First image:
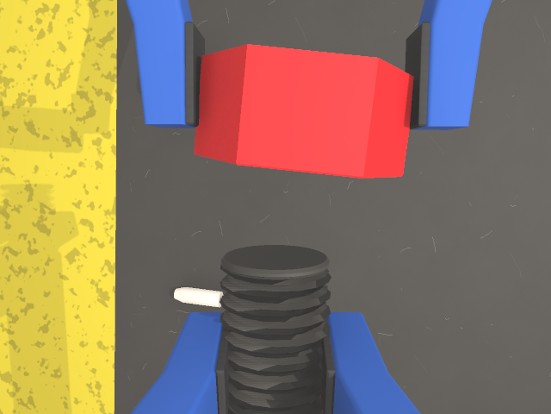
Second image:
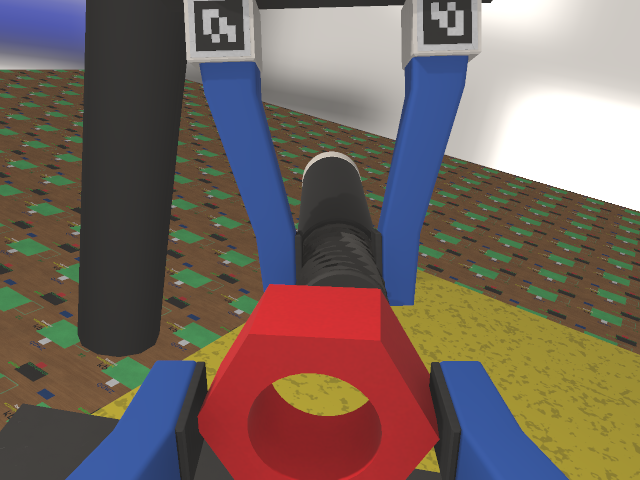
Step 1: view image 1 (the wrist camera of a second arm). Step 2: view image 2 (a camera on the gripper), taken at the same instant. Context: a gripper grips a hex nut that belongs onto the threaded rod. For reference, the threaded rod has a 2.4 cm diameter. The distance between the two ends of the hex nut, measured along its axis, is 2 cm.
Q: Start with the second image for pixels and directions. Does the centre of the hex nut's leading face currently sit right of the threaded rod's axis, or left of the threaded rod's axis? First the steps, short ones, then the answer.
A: Leading end at (324, 368), threaded rod at (342, 315)
Gap along the axis ≈ 19.0 mm
Pushed straight on, it lands at (323, 325)
Its miss has a component of 19.2 px left
Scale that way ≈ 4.15 px/mm
Offset = 19.2 / 4.15 = 4.6 mm
Answer: Left
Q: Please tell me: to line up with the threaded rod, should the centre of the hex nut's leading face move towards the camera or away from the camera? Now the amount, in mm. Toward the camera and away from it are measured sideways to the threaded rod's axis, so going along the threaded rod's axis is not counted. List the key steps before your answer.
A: The second image: leading end at (324, 368), threaded rod at (342, 315)
The first image: leading end at (297, 165), threaded rod at (275, 256)
Let g be the gap along the axis, d the offset away from the second image's camera, and s the offset to the right in the second image
s ≈ -4.6 mm
In the second image it looks 10.7 mm out along the axis: 0.46 g + 0.89 d + 0.03 s = 10.7
In the first image it looks 19.0 mm out along the axis: 0.97 g + 0.24 d - 0.01 s = 19.0
Solving: g = 19.0 mm, d = 2.4 mm
Answer: Towards, 2.4 mm
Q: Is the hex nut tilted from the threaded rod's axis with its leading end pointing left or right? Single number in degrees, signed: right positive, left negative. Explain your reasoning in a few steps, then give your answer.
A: Leading end at (324, 368)
20 mm back along its center line: (314, 429)
If it were straight, that would be at (324, 429)
The difference has a component of 10.8 px left
At about 5.56 px/mm, that's 10.8 / 5.56 = 1.9 mm
Its tail end leans asin(1.9 / 20) = 5° that way, so its leading end points right
Answer: +5
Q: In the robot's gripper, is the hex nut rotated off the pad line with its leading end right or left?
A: Right
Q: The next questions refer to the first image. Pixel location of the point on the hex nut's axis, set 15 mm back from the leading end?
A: (305, 93)
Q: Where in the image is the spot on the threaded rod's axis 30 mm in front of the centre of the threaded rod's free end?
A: (276, 112)
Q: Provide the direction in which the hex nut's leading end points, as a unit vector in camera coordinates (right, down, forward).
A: [-0.10, 0.99, 0.14]
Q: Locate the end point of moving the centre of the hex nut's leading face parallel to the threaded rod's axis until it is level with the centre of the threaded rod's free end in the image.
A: (296, 253)
